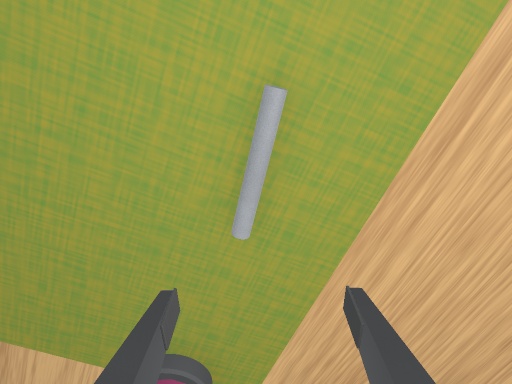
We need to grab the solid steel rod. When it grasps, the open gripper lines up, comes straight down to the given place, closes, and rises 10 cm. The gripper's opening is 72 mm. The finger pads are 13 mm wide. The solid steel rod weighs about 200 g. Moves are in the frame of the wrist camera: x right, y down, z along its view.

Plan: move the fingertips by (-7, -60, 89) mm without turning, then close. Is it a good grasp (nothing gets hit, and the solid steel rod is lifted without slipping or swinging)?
No

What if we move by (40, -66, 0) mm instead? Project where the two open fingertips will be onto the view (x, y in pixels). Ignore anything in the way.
(271, 147) and (438, 144)

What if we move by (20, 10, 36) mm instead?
(232, 292) and (361, 290)
